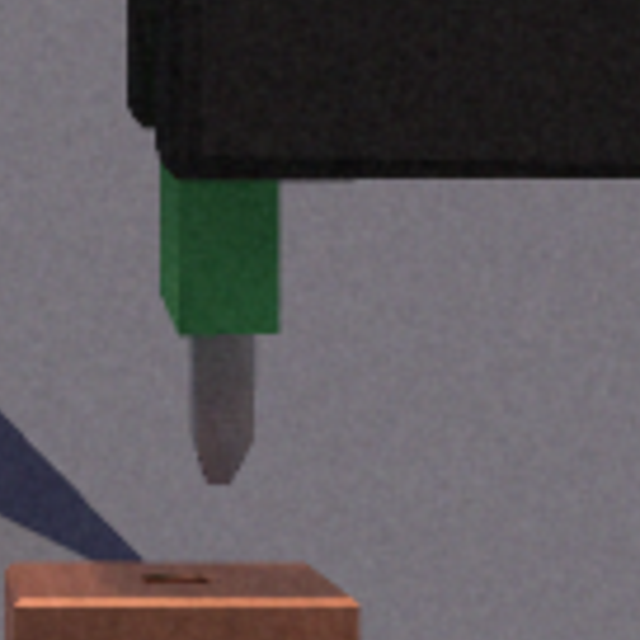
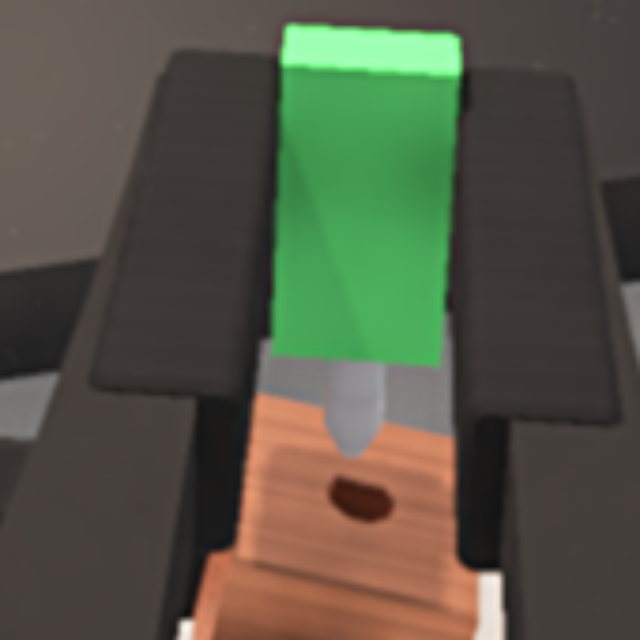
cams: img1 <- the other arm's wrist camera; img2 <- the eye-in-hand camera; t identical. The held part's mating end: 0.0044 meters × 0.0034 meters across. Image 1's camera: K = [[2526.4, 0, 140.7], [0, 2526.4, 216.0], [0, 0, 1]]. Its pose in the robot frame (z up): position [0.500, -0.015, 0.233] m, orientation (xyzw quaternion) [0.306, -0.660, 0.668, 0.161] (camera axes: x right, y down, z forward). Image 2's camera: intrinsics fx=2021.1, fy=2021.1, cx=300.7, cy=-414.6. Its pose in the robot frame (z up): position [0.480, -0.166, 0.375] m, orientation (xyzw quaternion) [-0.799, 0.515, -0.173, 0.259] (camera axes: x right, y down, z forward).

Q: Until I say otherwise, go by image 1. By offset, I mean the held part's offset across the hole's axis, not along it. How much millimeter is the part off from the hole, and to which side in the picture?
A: 2.4 mm to the right

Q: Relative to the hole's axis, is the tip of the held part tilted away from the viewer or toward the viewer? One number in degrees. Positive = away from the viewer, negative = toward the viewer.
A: 10.6

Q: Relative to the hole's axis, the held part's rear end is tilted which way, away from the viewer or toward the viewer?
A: Toward

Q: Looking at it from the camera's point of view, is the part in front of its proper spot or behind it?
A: front

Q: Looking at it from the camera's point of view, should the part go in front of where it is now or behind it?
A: behind

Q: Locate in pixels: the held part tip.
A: (215, 480)

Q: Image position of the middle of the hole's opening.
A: (172, 579)

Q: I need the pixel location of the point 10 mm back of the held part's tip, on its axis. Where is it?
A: (216, 305)

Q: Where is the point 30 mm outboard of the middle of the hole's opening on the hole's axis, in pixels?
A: (176, 50)

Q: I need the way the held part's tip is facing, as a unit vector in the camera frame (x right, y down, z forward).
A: [-0.01, 0.99, 0.15]

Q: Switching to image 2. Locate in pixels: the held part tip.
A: (351, 449)

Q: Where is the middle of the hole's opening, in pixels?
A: (361, 496)

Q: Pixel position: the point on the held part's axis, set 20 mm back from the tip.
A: (363, 211)

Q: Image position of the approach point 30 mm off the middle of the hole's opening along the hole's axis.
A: (455, 159)

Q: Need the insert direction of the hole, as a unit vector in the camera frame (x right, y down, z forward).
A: [-0.22, 0.93, 0.28]

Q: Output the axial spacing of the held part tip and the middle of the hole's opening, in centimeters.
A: 0.57 cm

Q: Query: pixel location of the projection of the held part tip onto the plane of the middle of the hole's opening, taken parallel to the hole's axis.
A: (334, 510)

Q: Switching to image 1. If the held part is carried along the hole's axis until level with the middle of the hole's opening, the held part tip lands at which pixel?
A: (214, 583)

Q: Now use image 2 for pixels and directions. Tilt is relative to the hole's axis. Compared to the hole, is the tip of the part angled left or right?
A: Right.
